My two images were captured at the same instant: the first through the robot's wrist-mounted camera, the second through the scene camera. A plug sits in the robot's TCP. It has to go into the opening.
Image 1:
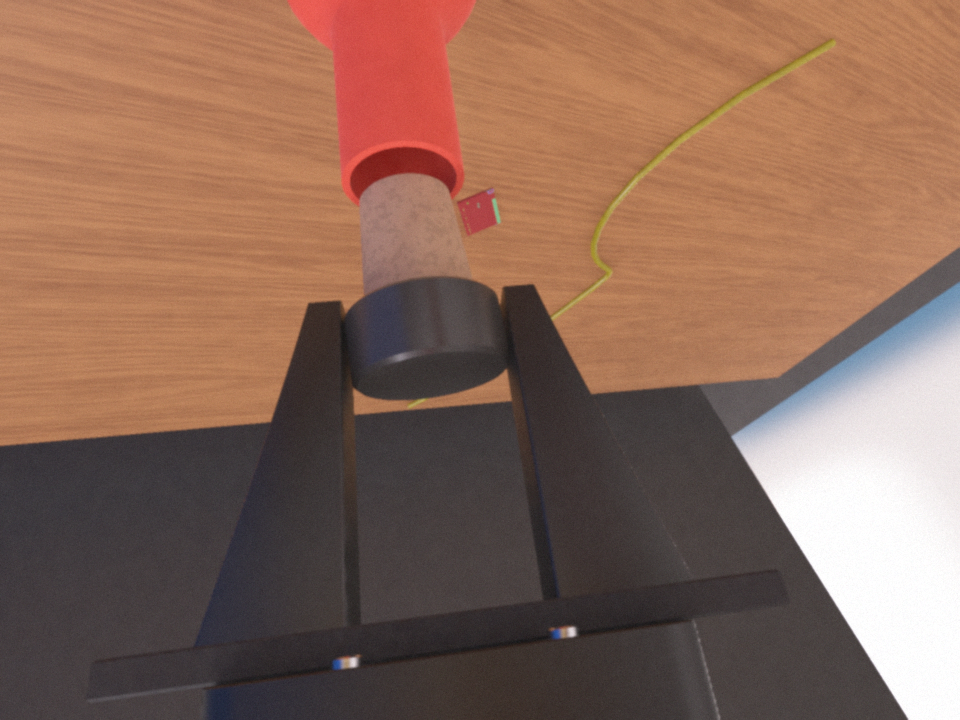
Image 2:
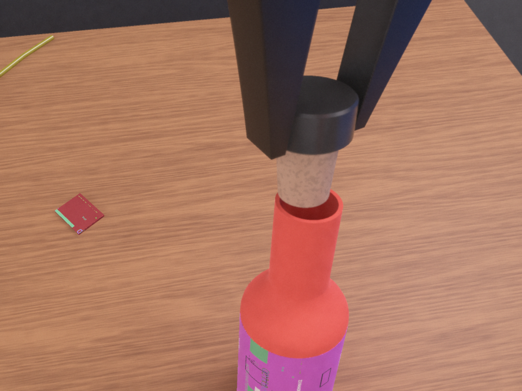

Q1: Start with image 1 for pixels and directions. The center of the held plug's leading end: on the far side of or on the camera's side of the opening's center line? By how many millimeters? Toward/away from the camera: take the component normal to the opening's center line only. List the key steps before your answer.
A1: Image 1: tip at [405, 202], opening at [404, 182]
Image 2: tip at [303, 191], opening at [309, 201]
Let g be the gap along the axis, d the offset away from image 1's camera, and s the offset to the right in image 1
s ≈ -0.2 mm
In image 1 it looks 4.7 mm out along the axis: 0.81 g + 0.59 d = 4.7
In image 2 it looks -3.0 mm across the axis (right is positive): -0.72 d - 0.69 s = -3.0
Solving: g = 2.6 mm, d = 4.4 mm
So: Far side, 4.4 mm
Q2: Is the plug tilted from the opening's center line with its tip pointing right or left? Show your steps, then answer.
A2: Tip at [405, 202]
30 mm back along its center line: [422, 312]
If it were straight, that would be at [416, 312]
The difference has a component of 5.9 px right
At about 4.32 px/mm, that's 5.9 / 4.32 = 1.4 mm
Its back end leans asin(1.4 / 30) = 3° that way, so its tip points left
So: Left
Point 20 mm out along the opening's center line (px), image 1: [411, 255]
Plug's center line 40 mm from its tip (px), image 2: [310, 108]
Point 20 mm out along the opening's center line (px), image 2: [314, 162]
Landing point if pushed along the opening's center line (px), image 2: [302, 196]
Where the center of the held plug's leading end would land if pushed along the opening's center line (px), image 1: [404, 193]
